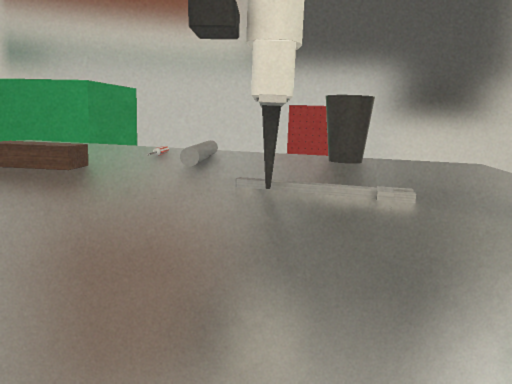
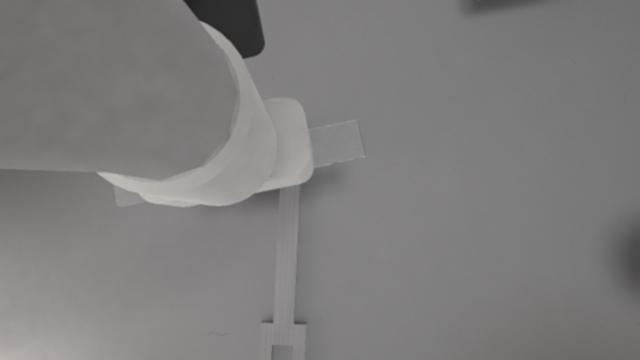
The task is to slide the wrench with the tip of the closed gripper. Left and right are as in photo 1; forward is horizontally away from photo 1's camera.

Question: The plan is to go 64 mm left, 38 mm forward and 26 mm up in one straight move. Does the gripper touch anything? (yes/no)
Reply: no
